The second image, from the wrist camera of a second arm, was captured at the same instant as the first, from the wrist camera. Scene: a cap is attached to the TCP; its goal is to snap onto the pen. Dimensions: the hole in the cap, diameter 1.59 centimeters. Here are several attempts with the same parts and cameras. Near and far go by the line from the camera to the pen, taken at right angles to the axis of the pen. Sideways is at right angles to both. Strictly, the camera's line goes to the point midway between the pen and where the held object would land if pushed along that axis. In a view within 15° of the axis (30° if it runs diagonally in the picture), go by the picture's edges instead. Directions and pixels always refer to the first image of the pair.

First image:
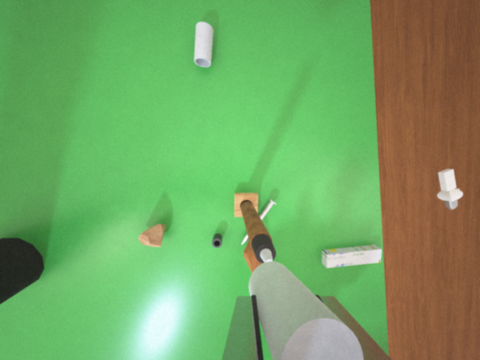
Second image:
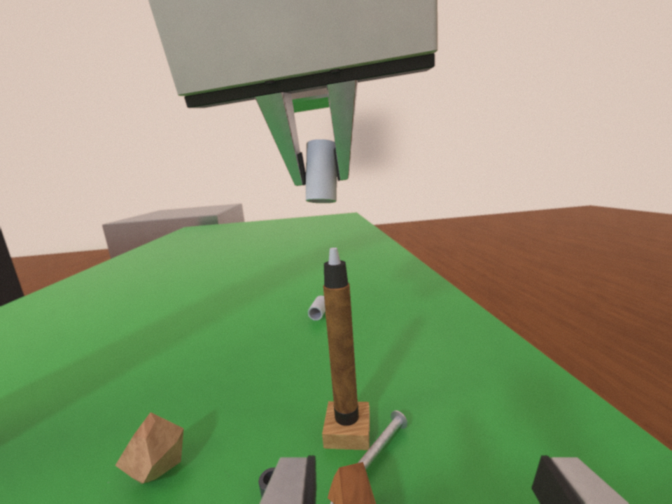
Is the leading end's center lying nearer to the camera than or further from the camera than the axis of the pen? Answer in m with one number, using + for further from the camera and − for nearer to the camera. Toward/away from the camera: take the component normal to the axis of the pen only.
-0.0108

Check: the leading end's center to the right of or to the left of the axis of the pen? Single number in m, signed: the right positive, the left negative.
-0.0030

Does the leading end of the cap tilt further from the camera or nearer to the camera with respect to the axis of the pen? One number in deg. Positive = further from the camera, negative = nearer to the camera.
11.9

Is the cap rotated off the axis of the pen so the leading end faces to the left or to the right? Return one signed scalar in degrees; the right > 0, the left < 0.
-8.4

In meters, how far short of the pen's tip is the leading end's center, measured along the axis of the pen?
0.0283 m

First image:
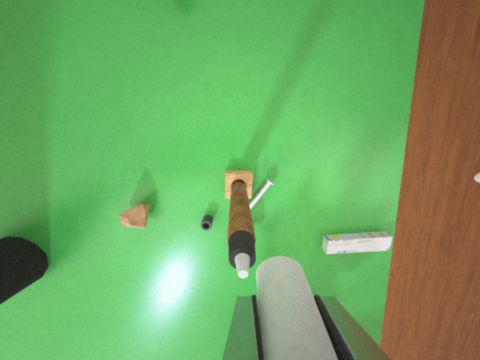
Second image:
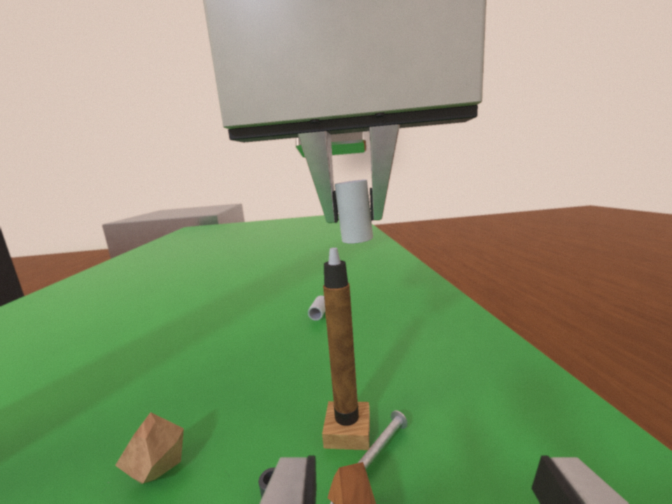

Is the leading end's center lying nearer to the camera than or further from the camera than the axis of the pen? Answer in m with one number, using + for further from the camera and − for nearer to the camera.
-0.0018

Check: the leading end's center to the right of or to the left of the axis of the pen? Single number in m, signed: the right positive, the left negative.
0.0154

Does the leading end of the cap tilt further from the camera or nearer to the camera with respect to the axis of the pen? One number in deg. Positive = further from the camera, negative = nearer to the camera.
-0.9

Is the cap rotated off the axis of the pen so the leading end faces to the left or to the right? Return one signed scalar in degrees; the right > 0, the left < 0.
3.5

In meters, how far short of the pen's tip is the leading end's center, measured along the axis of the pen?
0.0040 m

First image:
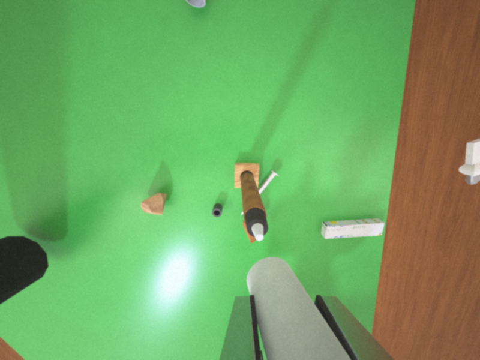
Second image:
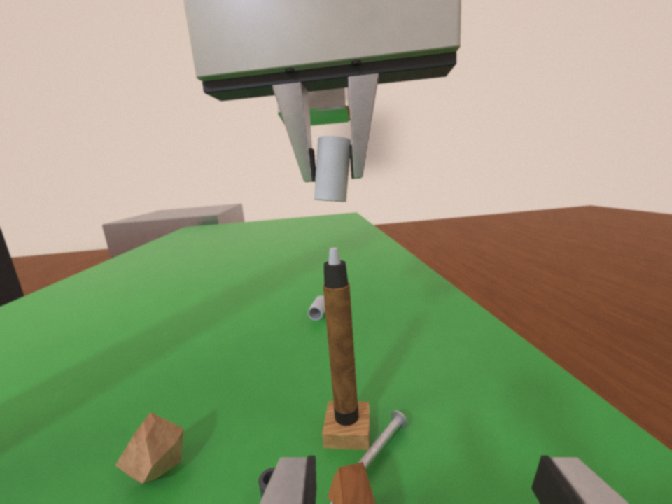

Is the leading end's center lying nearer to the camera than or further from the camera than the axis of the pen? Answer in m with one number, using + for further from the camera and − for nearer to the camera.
-0.0020

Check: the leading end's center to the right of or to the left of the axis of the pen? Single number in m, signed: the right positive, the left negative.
0.0005

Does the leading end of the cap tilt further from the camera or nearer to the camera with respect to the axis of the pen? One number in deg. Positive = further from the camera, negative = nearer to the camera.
5.2

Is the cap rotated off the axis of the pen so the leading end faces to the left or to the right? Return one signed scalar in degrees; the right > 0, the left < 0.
-9.4

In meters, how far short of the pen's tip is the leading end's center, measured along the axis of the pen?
0.0289 m
